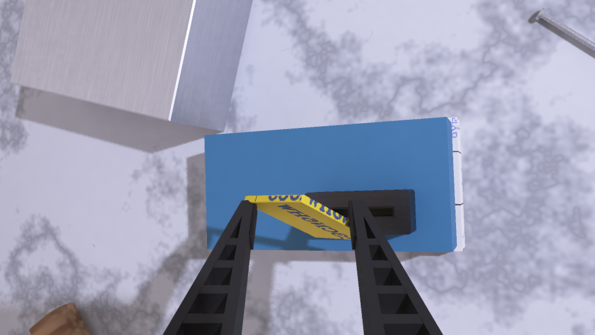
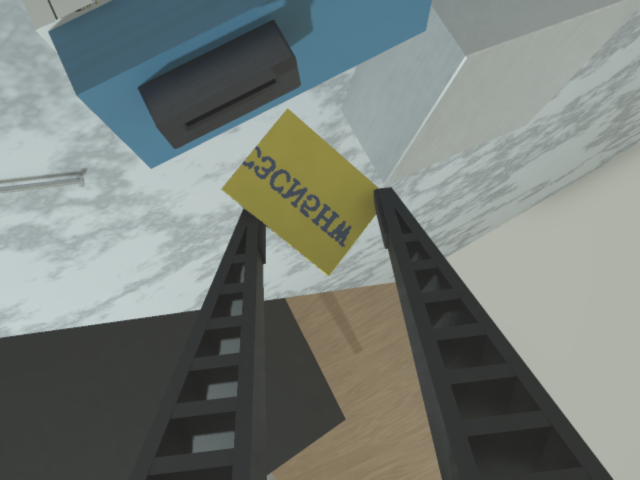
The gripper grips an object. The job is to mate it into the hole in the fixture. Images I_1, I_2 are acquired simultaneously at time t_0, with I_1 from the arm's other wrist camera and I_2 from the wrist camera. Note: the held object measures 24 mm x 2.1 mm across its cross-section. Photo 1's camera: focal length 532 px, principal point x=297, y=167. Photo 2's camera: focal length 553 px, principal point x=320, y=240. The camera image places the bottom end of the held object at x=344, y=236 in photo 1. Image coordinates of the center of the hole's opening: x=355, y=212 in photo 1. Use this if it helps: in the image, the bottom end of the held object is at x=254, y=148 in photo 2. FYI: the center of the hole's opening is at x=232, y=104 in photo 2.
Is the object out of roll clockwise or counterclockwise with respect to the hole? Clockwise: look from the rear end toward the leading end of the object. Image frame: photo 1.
clockwise

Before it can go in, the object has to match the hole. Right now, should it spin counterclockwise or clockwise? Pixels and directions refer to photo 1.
counterclockwise

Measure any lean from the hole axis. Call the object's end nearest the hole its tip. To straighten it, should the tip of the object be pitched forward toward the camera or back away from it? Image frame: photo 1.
The tip should be pitched back away from the camera.

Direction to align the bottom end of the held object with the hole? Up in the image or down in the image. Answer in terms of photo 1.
up

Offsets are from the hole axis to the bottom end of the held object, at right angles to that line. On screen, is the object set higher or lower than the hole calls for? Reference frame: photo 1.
lower
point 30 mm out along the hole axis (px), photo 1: x=328, y=218
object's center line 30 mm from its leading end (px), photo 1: x=276, y=201
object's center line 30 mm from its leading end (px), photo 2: x=352, y=231
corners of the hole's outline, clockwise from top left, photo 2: x=185, y=124, x=276, y=79, x=277, y=84, x=188, y=129
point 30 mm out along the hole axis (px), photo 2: x=286, y=207
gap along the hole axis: 16 mm
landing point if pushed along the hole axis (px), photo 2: x=224, y=92
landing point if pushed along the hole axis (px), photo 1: x=357, y=231
